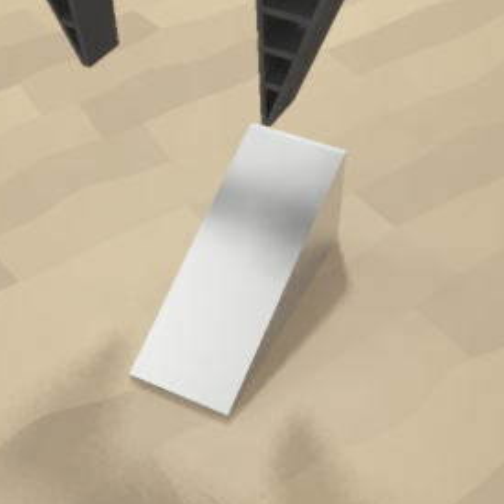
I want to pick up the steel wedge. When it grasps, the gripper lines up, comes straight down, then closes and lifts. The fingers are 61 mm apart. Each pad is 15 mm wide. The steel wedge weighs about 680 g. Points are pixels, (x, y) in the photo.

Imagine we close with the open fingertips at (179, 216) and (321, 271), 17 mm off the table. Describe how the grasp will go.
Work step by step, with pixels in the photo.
Way in: clear.
The fingers overlap it by 17 mm from their tips.
Width at the pads: 37 mm
Once gripped, the pads press on it head-on.
Weight: about 680 g
Center of mass: (258, 251), 1 mm horizontally from the middle of where it's gripped
The pads can hold that.
Answer: It's held firmly, and lifts cleanly.
